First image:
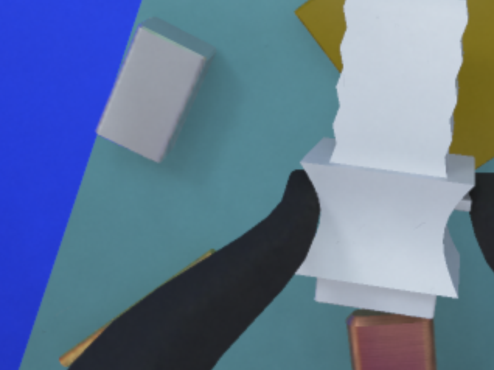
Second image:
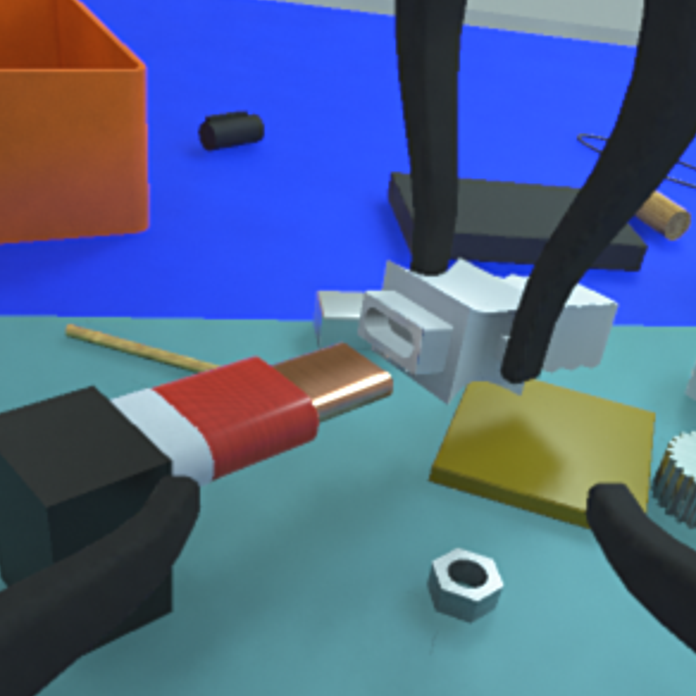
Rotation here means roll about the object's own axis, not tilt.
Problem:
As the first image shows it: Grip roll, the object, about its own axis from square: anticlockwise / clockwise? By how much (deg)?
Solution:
6° clockwise
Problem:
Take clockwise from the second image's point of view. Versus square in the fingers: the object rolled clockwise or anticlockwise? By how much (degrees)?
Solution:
6° anticlockwise
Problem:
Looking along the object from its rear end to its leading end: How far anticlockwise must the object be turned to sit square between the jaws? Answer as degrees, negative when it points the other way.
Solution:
6
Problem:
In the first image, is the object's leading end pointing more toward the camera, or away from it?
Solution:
away
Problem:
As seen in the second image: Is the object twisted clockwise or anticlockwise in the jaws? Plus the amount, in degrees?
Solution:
6° anticlockwise
